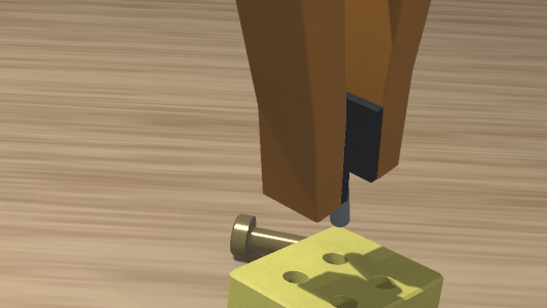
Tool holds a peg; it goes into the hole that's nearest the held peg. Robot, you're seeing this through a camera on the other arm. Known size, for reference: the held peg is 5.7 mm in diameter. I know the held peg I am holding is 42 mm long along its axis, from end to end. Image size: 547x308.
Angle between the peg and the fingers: 22 degrees
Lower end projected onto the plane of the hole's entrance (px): (334, 258)
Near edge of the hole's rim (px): (334, 264)
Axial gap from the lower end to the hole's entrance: 12.6 mm
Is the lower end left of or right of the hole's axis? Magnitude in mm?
Left, 0.1 mm
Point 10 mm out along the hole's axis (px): (339, 228)
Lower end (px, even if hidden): (340, 220)
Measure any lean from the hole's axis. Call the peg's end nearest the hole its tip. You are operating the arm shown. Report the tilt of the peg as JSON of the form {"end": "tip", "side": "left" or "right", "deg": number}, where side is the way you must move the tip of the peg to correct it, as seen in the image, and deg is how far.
{"end": "tip", "side": "left", "deg": 5}
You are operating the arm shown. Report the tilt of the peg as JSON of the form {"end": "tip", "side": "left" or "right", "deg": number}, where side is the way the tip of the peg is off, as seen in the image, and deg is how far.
{"end": "tip", "side": "right", "deg": 5}
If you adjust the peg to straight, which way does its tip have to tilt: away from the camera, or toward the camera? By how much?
Toward the camera, 34 degrees
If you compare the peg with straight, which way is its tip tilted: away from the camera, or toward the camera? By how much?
Away from the camera, 34 degrees
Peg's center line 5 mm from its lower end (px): (339, 211)
